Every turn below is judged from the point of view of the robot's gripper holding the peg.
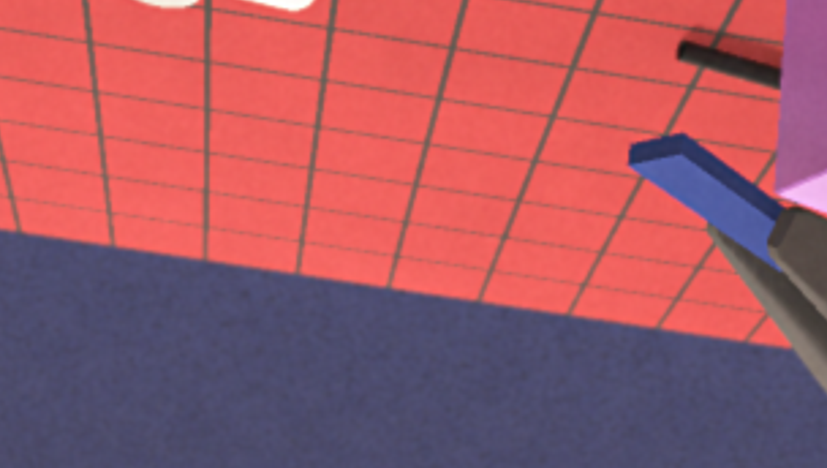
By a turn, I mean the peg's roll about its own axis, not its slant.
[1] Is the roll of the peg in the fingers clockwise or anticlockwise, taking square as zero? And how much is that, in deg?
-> clockwise, 26°

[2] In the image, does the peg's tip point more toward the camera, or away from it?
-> toward

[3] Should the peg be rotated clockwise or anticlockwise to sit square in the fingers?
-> anticlockwise
